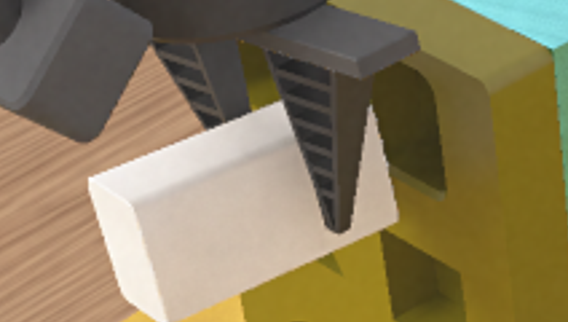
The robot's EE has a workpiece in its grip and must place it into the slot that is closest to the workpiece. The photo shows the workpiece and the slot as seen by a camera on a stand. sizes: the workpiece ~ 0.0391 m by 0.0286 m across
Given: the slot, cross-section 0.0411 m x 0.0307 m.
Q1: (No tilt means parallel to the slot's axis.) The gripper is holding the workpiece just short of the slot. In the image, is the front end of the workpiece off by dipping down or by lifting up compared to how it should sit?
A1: down
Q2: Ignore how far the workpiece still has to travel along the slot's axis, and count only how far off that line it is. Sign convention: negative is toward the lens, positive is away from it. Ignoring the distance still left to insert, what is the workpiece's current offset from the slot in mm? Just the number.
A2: 7
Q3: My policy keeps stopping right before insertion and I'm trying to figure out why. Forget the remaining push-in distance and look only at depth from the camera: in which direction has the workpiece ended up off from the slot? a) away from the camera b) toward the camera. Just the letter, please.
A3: a
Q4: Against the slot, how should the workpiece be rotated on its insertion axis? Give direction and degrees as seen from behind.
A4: Clockwise 10°
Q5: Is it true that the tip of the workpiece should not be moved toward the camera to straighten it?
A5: Yes
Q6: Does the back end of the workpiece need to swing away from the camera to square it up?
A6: No
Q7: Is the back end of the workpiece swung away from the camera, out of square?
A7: Yes
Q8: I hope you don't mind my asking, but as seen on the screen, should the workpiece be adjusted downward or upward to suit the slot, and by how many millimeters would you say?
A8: Upward, 2 mm
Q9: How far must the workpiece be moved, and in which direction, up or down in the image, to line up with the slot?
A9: 2 mm up
